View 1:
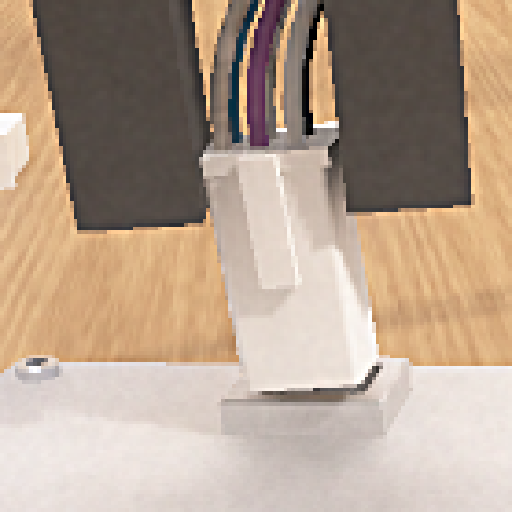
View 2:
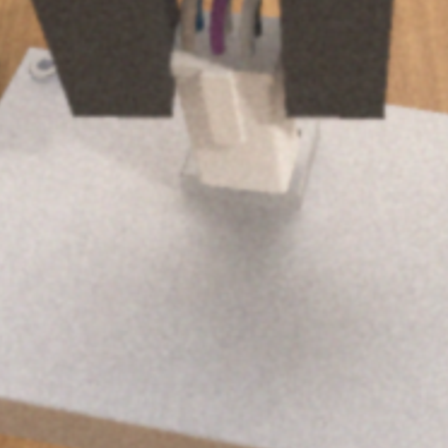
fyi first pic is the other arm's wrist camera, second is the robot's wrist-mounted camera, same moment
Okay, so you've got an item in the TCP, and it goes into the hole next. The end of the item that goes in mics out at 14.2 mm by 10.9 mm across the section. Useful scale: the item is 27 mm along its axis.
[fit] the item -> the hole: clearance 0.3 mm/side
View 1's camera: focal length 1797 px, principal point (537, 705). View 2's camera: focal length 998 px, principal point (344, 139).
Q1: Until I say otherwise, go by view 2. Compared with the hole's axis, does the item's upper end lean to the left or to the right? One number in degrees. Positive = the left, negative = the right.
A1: 4

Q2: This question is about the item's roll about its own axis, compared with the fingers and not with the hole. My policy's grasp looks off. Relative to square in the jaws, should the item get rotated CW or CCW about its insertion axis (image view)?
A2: CCW

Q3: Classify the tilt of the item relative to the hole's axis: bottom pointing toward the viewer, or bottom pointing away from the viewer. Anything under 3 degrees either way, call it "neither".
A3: neither

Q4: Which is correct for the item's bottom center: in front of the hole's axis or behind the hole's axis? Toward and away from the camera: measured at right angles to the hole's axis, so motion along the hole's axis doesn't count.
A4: In front

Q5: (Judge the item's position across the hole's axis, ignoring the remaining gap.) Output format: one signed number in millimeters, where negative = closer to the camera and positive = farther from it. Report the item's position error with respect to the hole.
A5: -5.4

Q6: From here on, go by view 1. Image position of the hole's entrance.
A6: (316, 377)

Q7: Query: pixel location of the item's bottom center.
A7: (313, 374)

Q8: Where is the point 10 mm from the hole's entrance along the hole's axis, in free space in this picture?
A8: (308, 297)

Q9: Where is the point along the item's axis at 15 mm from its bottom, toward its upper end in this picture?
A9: (290, 250)

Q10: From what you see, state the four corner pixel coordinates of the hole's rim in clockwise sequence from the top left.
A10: (270, 362), (385, 363), (364, 394), (245, 392)

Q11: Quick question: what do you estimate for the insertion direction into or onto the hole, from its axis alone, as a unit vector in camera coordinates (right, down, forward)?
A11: [0.04, 0.87, 0.49]

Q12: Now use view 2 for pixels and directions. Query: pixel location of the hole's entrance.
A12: (251, 146)

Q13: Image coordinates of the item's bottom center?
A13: (250, 163)

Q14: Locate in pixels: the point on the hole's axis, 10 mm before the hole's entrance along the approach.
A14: (249, 106)

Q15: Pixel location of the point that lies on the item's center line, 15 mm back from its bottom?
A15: (238, 100)

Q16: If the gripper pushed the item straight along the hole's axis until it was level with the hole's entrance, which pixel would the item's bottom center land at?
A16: (250, 172)

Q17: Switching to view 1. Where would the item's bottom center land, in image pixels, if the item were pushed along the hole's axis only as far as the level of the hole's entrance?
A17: (315, 392)
